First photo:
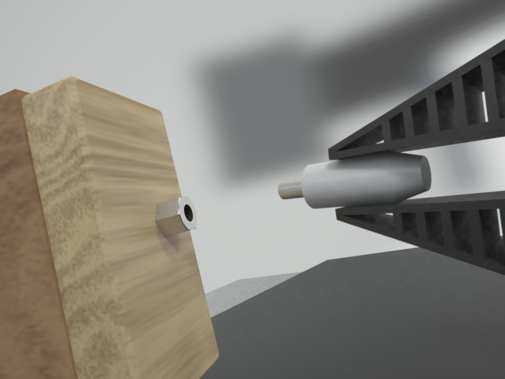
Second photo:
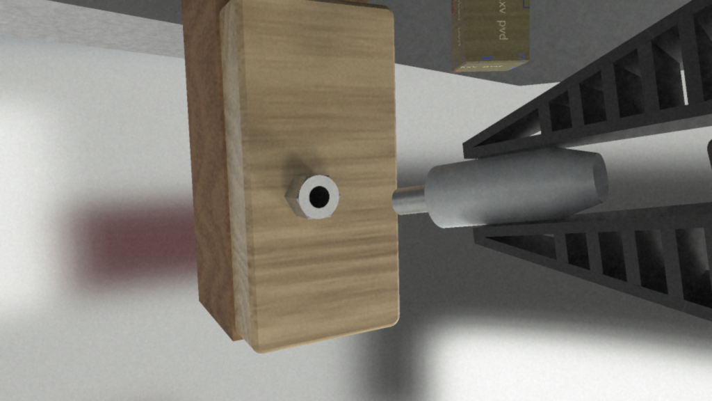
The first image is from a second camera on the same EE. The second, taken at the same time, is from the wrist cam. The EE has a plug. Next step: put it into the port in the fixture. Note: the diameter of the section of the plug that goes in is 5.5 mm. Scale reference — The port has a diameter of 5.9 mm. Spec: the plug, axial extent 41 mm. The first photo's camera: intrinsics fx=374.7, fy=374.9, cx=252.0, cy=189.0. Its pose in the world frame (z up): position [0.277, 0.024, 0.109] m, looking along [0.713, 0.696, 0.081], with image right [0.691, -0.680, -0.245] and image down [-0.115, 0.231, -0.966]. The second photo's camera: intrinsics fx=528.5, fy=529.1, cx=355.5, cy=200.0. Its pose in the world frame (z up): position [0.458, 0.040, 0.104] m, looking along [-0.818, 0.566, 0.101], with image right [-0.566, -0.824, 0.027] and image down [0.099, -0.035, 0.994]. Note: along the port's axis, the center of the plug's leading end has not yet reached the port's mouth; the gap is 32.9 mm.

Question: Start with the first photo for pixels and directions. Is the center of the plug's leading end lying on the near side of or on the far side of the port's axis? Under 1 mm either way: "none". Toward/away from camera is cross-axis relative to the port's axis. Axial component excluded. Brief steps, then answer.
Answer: The first photo: tip at (281,190), port at (188,213)
The second photo: tip at (396,202), port at (319,197)
Let g be the gap along the axis, d the offset away from the first photo's camera, and s the offset downward in the first photo
s ≈ 0.9 mm
In the first photo it looks 27.8 mm out along the axis: 0.89 g + 0.45 d = 27.8
In the second photo it looks 16.1 mm out along the axis: 0.41 g - 0.87 d - 0.26 s = 16.1
Solving: g = 32.9 mm, d = -3.3 mm
Answer: Near side
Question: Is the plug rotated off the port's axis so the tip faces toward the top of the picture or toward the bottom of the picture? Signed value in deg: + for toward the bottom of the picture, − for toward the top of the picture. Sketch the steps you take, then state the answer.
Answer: Tip at (281,190)
30 mm back along its center line: (380,178)
If it were straight, that would be at (384,162)
The difference has a component of 13.6 px toward the bottom of the picture
At about 3.86 px/mm, that's 13.6 / 3.86 = 3.5 mm
Its rear end leans asin(3.5 / 30) = 7° that way, so its tip points toward the top of the picture
Answer: -7
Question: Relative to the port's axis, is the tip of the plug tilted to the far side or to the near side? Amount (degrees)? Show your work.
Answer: If it were straight, the plug would be seen about 78° from end-on
It's seen about 55° from end-on
Its rear end leans 78 - 55 = 23° to the near side, so its tip points to the far side
Answer: Far side, 23°
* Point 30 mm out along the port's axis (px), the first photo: (273,189)
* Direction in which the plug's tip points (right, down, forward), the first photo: [-0.76, 0.10, 0.64]
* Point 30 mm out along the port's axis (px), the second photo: (376,207)
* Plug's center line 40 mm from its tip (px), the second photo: (597,177)
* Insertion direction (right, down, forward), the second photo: [-0.47, -0.08, 0.88]
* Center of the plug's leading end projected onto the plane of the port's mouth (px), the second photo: (330,192)
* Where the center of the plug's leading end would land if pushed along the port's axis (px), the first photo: (184,216)
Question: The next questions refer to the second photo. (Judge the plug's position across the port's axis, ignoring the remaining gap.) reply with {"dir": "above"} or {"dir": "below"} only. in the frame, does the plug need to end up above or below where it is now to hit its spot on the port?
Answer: {"dir": "below"}
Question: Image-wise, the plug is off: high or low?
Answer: High
